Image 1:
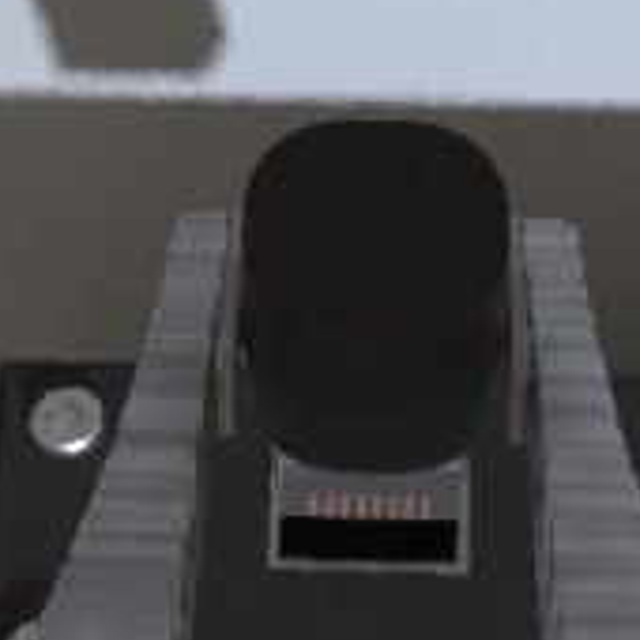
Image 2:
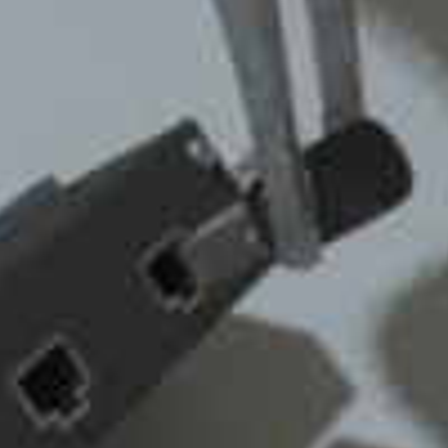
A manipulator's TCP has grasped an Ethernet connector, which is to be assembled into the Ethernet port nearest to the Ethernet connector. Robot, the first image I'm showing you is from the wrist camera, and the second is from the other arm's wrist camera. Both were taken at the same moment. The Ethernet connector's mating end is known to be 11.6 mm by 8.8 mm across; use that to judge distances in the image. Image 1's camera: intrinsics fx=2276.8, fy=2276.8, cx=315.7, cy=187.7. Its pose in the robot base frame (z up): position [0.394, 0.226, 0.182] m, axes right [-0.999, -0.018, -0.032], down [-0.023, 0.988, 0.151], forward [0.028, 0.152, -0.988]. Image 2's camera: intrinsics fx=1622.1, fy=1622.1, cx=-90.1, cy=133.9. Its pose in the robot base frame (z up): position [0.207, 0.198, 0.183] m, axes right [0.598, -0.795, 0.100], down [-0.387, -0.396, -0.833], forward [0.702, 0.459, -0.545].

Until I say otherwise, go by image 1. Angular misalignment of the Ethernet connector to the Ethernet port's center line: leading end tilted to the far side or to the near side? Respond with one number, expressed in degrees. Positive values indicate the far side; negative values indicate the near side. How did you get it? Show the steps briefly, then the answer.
If it were straight, the Ethernet connector would be seen about 24° from end-on
It's seen about 22° from end-on
Its back end leans 24 - 22 = 2° to the near side, so its leading end points to the far side
Answer: 2
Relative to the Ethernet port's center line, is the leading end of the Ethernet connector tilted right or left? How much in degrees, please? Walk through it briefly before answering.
Leading end at x=369, y=470
30 mm back along its center line: x=375, y=253
If it were straight, that would be at x=374, y=233
The difference has a component of 1.2 px right
At about 19.12 px/mm, that's 1.2 / 19.12 = 0.1 mm
Its back end leans asin(0.1 / 30) = 0° that way
Answer: 0°
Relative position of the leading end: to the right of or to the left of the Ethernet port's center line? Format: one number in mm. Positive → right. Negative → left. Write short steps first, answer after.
Leading end at x=369, y=470, Ethernet port at x=369, y=513
Gap along the axis ≈ 6.9 mm
Pushed straight in, it lands at x=369, y=513
Its miss has a component of 0.0 px right
Scale that way ≈ 15.09 px/mm
Offset = 0.0 / 15.09 = 0.0 mm
Answer: 0.0
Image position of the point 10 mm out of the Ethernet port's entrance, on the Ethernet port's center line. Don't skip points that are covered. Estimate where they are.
x=370, y=449
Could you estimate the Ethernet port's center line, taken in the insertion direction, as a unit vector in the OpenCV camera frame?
[0.01, 0.52, 0.85]
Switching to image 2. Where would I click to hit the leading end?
x=205, y=253
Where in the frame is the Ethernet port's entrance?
x=172, y=268
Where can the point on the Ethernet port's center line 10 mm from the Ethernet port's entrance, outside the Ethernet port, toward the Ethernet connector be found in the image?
x=220, y=245
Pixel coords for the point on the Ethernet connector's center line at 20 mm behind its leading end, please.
x=305, y=200
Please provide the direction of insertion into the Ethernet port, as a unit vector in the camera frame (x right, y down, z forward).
[-0.59, 0.38, 0.71]
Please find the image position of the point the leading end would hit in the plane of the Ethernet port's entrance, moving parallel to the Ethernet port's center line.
x=173, y=268
